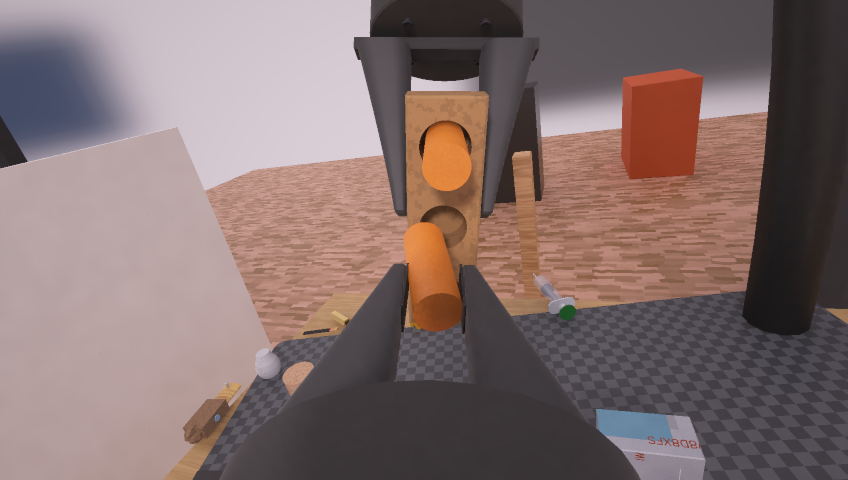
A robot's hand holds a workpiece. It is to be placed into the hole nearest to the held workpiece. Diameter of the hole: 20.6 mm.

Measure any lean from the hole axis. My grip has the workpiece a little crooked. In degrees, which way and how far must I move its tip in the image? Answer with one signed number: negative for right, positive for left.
-8°
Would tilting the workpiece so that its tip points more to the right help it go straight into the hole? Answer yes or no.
yes
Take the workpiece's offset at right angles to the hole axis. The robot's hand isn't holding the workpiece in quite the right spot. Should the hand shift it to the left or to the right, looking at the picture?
It should shift it to the right.
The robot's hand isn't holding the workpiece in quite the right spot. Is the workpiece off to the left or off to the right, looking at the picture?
It's off to the left.
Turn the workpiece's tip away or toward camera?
away
